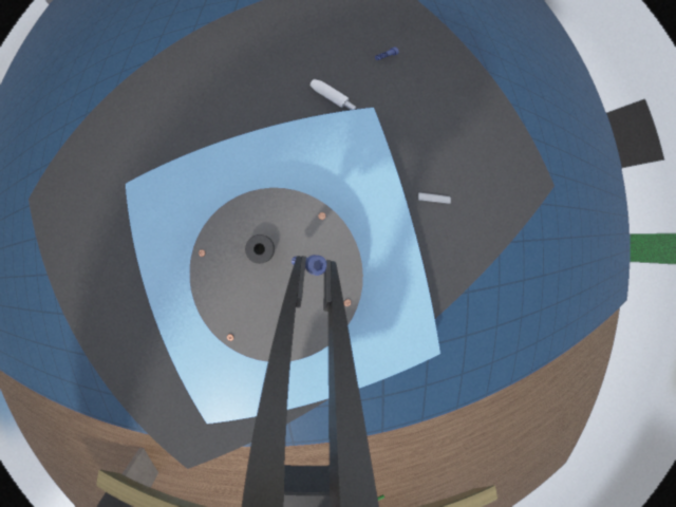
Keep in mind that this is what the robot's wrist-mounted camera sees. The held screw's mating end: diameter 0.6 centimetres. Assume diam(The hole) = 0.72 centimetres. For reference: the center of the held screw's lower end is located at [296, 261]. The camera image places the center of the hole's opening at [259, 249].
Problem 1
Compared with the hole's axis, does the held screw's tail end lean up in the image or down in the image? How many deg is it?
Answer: 1° down
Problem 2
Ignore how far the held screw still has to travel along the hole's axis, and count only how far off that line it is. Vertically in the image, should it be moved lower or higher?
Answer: Higher
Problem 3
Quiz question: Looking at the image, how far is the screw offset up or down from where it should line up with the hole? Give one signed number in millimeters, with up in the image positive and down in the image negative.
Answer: -7 mm
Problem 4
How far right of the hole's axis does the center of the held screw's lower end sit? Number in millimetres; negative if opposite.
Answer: 22
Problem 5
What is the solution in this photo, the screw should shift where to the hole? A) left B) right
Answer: A
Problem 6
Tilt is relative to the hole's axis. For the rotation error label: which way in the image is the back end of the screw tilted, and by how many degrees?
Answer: Right, 19°
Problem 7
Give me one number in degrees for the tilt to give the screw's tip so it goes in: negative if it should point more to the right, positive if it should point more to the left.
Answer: -19°
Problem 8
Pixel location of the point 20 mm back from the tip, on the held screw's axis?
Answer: [309, 263]
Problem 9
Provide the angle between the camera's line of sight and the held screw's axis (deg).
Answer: 19
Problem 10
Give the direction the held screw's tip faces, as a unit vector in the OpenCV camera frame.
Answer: [-0.48, -0.04, 0.88]
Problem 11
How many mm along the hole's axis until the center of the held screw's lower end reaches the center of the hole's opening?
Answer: Can't tell exactly from nearly end-on: probably 0 to 10 mm. A look from the side would settle it.
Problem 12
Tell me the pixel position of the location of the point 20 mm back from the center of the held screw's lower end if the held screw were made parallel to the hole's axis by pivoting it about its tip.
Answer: [295, 263]
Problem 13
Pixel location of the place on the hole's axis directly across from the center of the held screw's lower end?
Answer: [257, 249]
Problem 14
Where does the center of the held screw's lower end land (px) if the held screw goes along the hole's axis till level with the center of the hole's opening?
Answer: [296, 260]
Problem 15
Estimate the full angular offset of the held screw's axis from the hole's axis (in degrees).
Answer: 19
